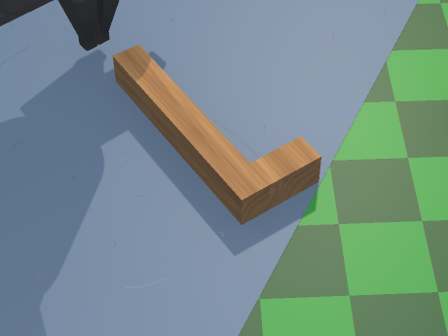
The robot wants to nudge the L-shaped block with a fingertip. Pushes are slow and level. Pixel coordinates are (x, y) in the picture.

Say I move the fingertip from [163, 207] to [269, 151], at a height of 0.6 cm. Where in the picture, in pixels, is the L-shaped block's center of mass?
[206, 137]

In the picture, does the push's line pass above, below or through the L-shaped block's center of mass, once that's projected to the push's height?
Below it

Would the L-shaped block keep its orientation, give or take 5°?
No.
